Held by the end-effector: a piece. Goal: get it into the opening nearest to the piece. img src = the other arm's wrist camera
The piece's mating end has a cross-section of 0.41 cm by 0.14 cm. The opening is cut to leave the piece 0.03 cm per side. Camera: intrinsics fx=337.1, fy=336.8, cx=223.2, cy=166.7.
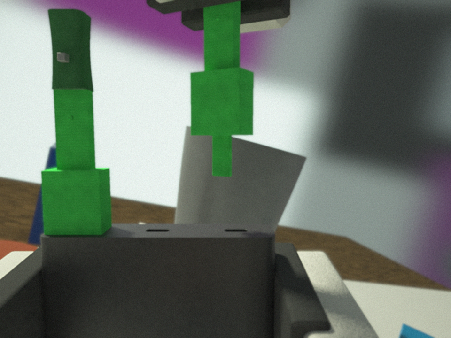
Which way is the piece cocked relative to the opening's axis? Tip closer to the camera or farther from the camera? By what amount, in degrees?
0°
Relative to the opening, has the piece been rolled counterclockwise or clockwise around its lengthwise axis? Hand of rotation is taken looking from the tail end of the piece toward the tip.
clockwise
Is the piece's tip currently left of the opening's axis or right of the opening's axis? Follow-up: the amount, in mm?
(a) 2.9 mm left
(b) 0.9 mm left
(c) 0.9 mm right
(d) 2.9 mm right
a
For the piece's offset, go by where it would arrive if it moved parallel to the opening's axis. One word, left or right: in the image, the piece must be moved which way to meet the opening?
right
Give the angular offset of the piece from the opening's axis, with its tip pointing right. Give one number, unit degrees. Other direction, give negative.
0
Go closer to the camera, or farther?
Closer.
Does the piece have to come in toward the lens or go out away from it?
in
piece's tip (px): [222, 176]
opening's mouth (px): [236, 230]
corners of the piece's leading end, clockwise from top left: [211, 175], [215, 175], [232, 176], [229, 176]
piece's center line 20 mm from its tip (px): [221, 78]
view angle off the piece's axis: 83°
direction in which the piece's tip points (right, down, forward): [0.00, 1.00, 0.10]
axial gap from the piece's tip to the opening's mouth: 11.2 mm
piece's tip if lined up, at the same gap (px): [236, 176]
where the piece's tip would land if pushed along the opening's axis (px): [222, 228]
